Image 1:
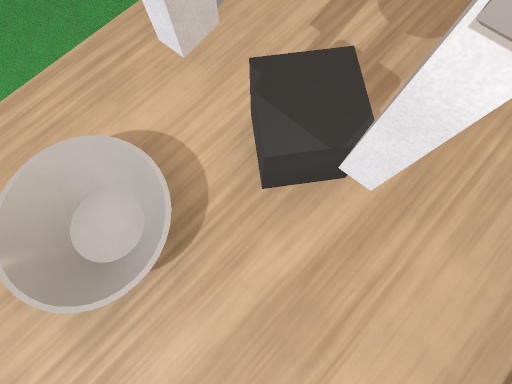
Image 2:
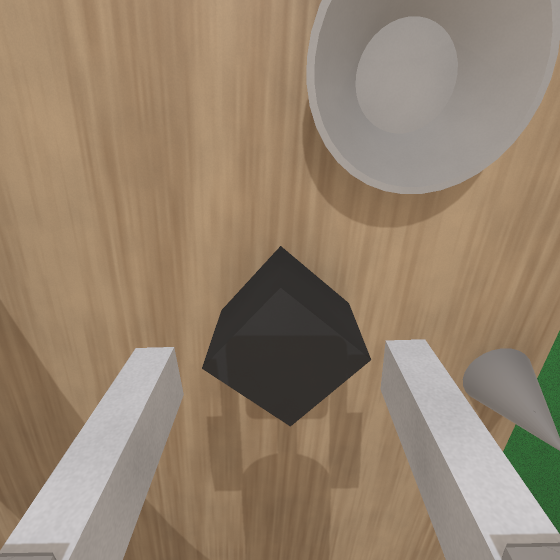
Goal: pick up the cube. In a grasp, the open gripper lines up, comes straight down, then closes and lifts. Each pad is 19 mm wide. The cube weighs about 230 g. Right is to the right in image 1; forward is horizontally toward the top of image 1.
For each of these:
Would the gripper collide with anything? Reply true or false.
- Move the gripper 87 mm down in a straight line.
false
